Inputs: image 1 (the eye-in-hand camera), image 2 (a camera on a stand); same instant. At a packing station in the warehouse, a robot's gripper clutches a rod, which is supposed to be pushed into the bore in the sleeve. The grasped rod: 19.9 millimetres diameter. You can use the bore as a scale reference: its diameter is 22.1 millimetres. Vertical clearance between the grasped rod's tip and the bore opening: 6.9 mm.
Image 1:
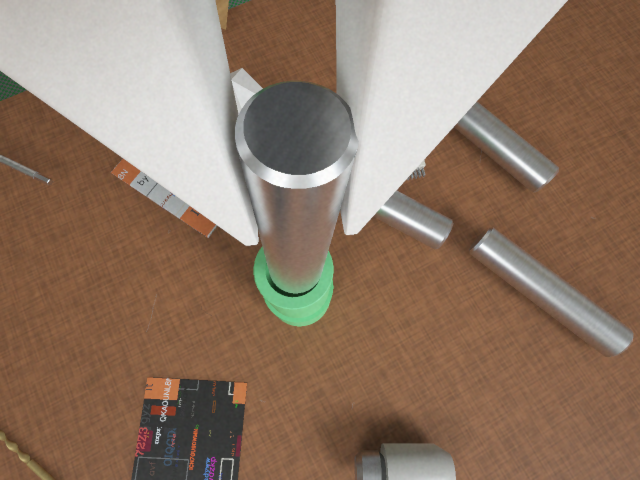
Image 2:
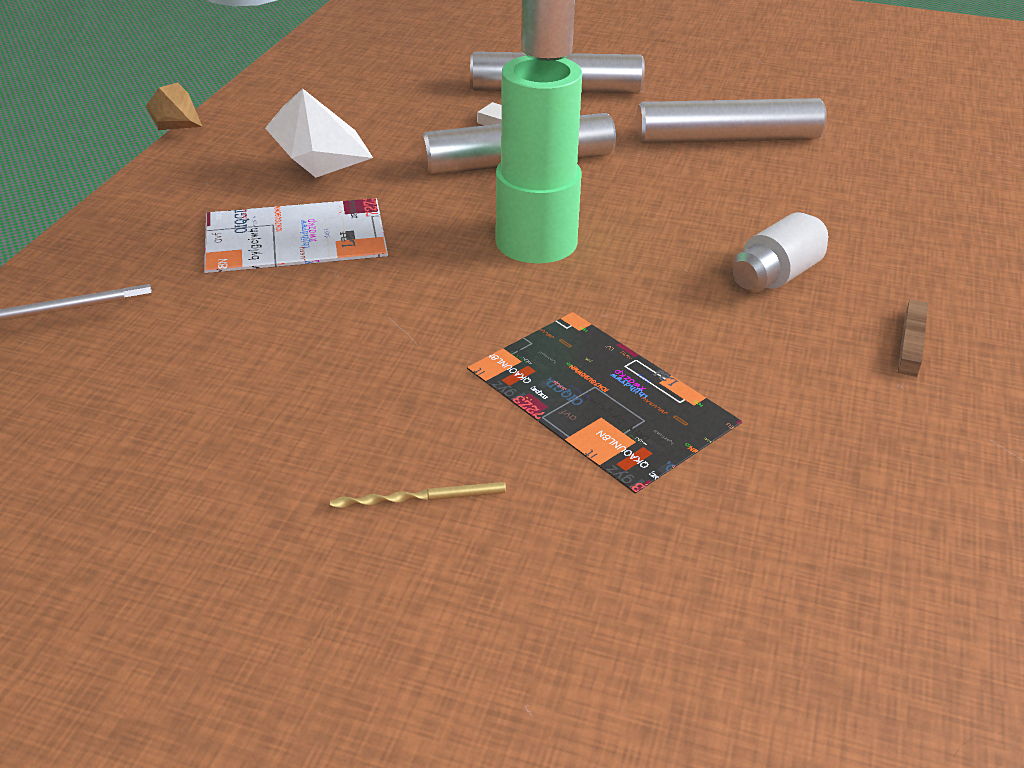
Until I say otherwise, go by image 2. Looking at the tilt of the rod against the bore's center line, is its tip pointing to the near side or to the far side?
Near side

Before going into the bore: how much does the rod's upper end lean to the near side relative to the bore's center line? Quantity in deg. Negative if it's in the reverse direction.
-3.6

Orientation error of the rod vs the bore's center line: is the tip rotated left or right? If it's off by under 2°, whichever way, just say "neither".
neither

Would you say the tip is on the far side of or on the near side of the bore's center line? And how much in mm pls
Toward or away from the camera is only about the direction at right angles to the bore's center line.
0.3 mm to the far side
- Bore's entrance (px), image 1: (293, 268)
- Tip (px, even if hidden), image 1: (295, 267)
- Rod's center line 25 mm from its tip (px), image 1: (296, 248)
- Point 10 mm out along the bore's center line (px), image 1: (292, 263)
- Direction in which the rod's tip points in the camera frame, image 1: [-0.06, 0.31, 0.95]
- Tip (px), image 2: (546, 53)
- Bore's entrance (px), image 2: (542, 70)
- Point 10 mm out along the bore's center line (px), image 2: (542, 45)
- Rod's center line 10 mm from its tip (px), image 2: (547, 27)
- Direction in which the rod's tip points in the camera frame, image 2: [-0.02, 0.81, 0.58]
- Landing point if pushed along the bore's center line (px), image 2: (545, 70)
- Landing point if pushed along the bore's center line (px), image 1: (296, 271)
